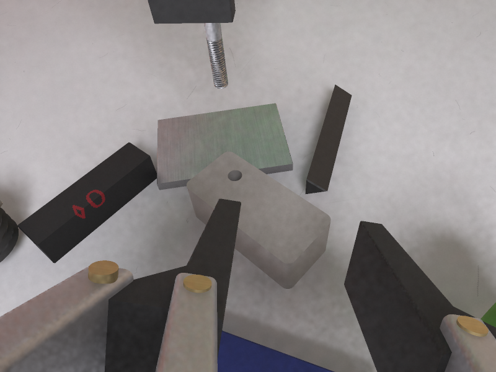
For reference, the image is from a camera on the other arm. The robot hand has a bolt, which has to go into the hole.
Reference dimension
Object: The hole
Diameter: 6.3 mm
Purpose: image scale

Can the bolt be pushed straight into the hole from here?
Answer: Yes. It's lined up and straight, so slide it straight in.
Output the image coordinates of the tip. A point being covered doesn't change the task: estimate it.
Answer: (221, 84)
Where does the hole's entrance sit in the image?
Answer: (234, 175)
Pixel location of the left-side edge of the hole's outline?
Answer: (227, 176)
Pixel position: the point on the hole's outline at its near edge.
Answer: (235, 181)
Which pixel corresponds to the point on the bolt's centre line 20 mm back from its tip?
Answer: (213, 29)
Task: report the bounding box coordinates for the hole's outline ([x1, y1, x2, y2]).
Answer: [227, 170, 242, 181]
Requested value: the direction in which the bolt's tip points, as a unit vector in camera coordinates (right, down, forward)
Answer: [0.07, 0.62, 0.78]
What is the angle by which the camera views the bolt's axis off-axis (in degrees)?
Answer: 54°
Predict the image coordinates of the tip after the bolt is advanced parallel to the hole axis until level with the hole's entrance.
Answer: (234, 175)
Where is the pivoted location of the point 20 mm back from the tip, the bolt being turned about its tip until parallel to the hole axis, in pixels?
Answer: (213, 29)
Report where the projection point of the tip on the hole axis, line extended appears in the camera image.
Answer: (221, 84)
